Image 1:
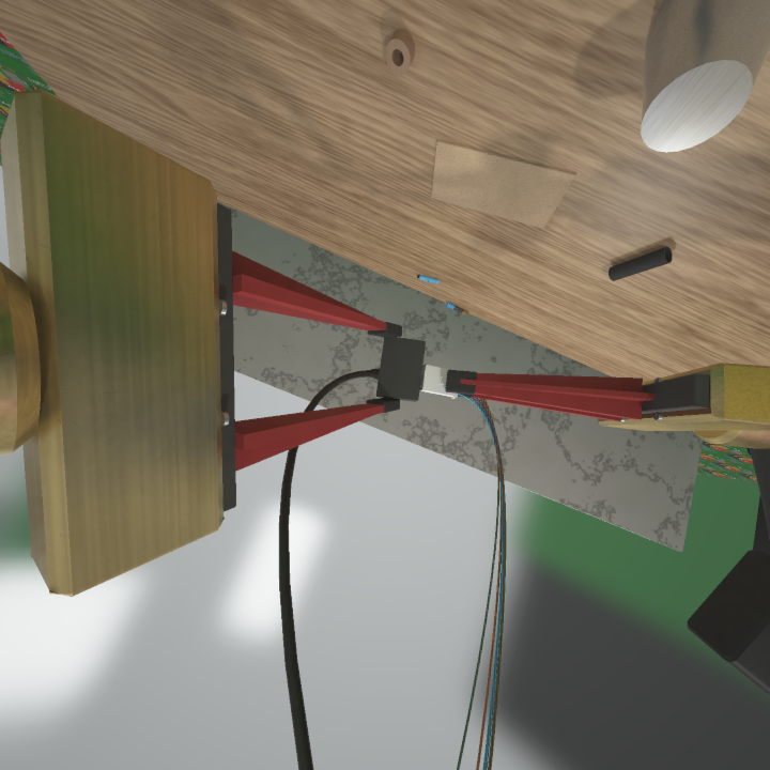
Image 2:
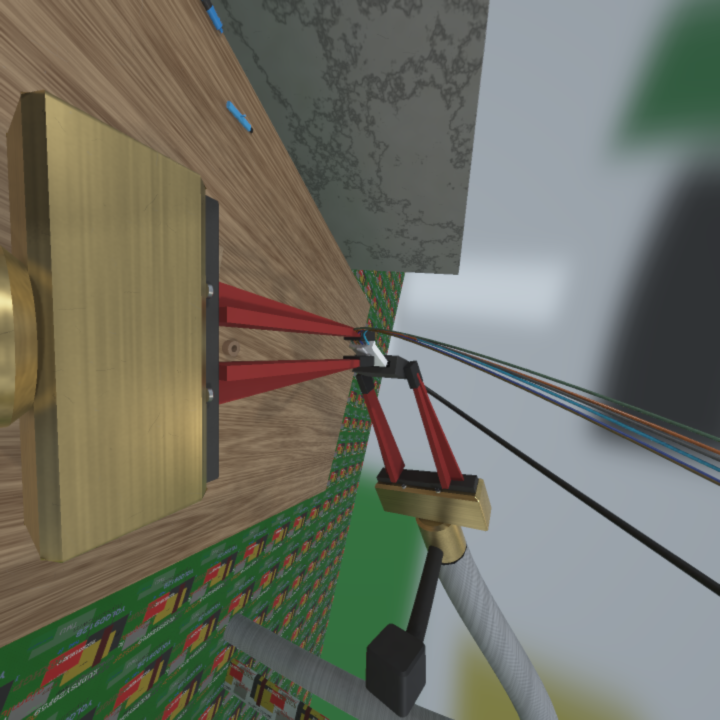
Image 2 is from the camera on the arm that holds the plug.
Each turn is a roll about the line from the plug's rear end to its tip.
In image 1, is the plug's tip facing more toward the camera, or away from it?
toward
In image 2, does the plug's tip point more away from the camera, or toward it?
away
